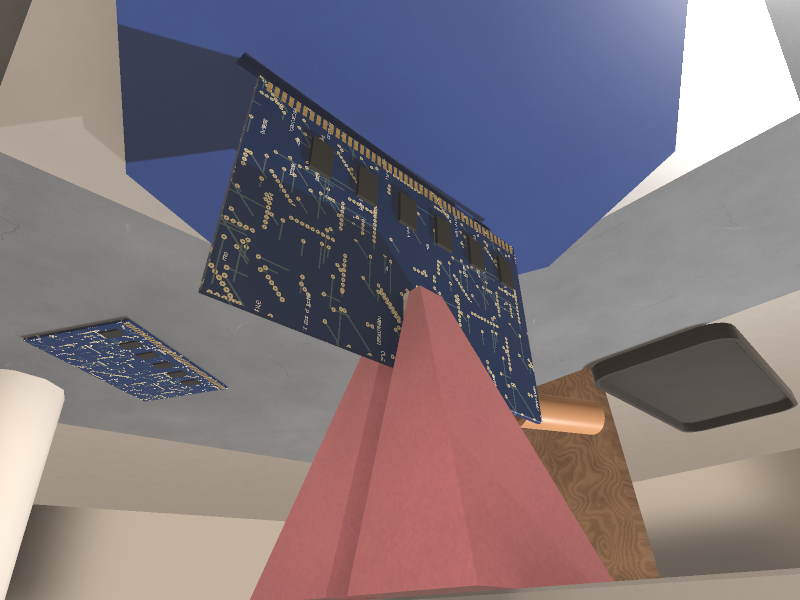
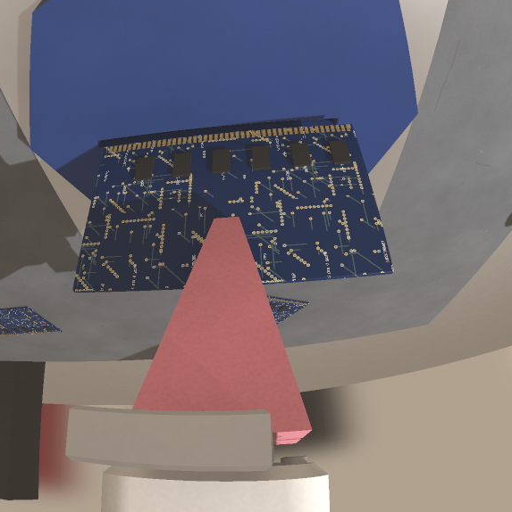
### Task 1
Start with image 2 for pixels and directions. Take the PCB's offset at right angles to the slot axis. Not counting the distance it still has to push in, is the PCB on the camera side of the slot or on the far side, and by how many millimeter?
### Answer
On the camera side, 4.6 mm.
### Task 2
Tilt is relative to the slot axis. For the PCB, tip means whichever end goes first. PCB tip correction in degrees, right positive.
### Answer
-3.9
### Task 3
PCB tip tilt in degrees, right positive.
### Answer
3.9
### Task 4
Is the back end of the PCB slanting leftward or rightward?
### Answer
It slants leftward.
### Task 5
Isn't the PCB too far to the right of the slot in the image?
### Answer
Yes
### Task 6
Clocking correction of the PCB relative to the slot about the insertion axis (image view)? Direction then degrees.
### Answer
CW 3.7 deg
